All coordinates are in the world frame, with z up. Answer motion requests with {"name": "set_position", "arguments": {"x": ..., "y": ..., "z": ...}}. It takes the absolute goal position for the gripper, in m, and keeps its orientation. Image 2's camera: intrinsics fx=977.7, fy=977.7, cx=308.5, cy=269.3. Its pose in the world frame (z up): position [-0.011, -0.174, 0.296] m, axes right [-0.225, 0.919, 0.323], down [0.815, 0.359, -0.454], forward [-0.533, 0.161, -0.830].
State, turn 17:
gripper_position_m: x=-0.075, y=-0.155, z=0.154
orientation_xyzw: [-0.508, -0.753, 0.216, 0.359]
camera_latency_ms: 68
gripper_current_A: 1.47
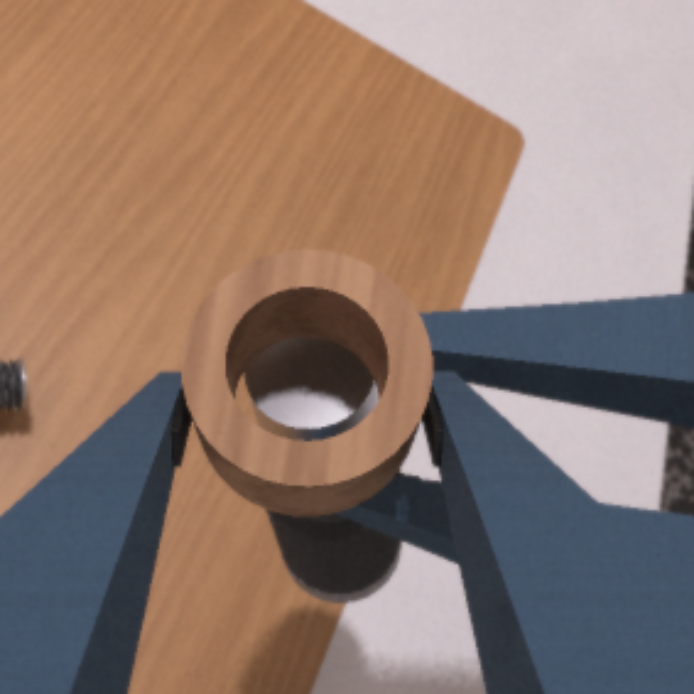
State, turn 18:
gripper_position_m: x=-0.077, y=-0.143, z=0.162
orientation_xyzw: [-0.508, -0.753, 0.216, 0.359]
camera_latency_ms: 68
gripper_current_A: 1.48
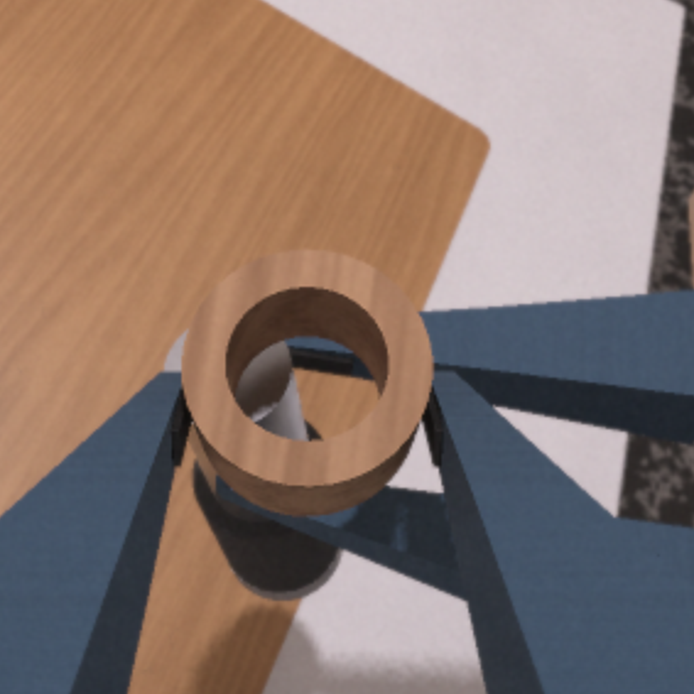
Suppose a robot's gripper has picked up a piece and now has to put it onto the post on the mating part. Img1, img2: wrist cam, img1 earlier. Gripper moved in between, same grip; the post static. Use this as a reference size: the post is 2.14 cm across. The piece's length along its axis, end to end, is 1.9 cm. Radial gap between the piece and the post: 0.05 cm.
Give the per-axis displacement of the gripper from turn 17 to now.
x=-0.002, y=0.012, z=0.008
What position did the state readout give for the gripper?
x=-0.077, y=-0.143, z=0.162
